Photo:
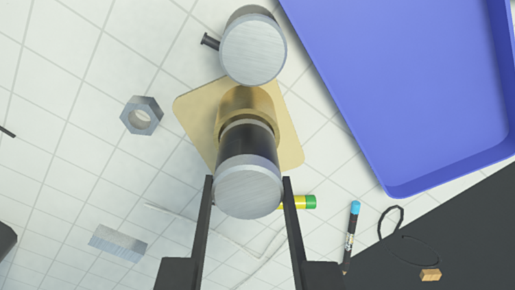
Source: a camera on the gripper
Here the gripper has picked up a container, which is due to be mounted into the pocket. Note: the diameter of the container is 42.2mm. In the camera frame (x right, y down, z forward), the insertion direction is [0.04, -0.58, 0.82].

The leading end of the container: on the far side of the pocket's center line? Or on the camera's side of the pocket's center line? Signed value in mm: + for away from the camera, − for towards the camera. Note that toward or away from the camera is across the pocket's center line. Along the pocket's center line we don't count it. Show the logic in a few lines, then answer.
Leading end at (247, 142), pocket at (246, 139)
Gap along the axis ≈ 2.8 mm
Pushed straight in, it lands at (247, 140)
Its miss has a component of 1.5 px away from the camera
Scale that way ≈ 1.1 px/mm
Offset = 1.5 / 1.1 = 1.4 mm
=> 1.4
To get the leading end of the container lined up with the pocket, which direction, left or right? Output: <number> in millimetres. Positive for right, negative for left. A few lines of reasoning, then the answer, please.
Leading end at (247, 142), pocket at (246, 139)
Gap along the axis ≈ 2.8 mm
Pushed straight in, it lands at (247, 140)
Its miss has a component of 0.8 px right
Scale that way ≈ 1.29 px/mm
Offset = 0.8 / 1.29 = 0.6 mm
=> -0.6
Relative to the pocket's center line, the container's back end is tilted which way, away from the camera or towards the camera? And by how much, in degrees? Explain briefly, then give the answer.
Leading end at (247, 142)
50 mm back along its center line: (247, 184)
If it were straight, that would be at (247, 186)
The difference has a component of 2.4 px towards the camera
At about 1.22 px/mm, that's 2.4 / 1.22 = 2.0 mm
Its back end leans asin(2.0 / 50) = 2° that way, so its leading end points away from the camera
=> towards, 2 degrees
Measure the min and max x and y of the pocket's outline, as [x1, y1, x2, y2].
[218, 113, 275, 162]
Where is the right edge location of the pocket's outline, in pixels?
(275, 138)
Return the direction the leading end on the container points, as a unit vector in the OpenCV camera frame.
[0.04, -0.55, 0.84]
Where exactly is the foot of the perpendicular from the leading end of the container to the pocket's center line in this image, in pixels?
(246, 141)
